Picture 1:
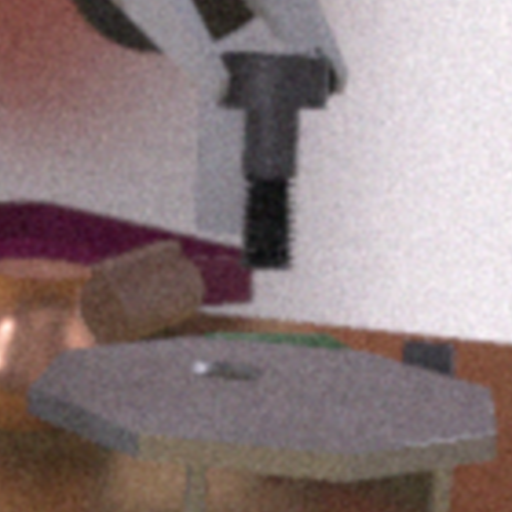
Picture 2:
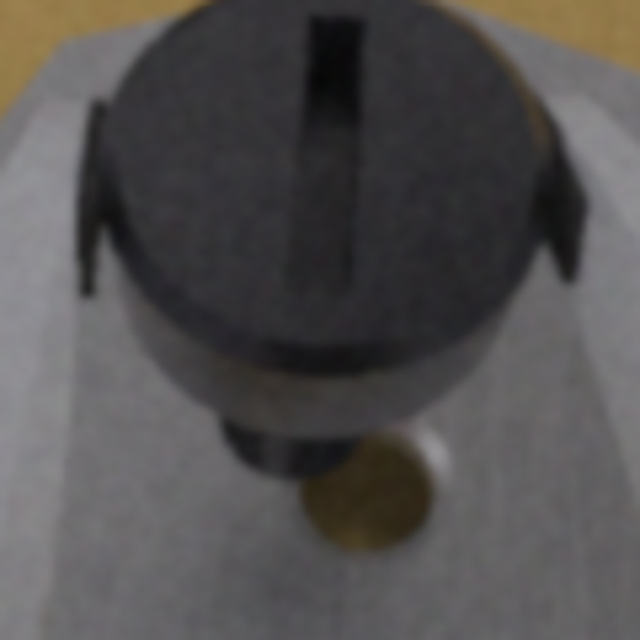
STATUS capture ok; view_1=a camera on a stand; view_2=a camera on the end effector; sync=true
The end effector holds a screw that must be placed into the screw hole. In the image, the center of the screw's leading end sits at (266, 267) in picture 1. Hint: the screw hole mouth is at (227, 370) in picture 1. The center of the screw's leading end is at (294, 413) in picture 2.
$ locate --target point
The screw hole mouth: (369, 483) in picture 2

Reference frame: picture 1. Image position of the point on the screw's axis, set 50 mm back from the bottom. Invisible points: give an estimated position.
(272, 88)
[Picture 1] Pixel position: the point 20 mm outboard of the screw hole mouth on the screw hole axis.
(231, 300)
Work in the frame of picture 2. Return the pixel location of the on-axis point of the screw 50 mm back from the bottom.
(320, 213)
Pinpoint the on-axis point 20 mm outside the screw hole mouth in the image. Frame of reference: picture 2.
(384, 430)
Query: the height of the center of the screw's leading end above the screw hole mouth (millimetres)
29 mm
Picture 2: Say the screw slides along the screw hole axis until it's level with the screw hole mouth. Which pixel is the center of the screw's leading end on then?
(285, 494)
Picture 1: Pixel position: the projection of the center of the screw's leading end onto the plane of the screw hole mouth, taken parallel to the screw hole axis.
(260, 369)
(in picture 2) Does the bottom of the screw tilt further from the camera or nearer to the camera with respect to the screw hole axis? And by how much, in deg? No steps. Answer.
further, 4 degrees
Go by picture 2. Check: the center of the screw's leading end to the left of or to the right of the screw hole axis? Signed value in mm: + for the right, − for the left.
-10
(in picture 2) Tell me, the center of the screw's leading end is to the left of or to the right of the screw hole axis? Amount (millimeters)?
left, 10 mm
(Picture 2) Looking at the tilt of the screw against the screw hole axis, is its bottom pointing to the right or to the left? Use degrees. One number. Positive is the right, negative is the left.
-1
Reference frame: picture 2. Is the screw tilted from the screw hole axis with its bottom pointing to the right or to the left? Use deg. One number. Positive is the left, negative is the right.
+1
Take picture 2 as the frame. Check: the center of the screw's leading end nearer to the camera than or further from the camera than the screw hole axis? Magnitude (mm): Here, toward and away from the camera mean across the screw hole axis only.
nearer, 3 mm
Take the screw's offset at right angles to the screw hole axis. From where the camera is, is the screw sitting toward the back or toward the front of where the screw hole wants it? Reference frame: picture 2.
front
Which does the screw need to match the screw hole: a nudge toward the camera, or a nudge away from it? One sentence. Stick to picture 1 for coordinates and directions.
It needs a nudge toward the camera.
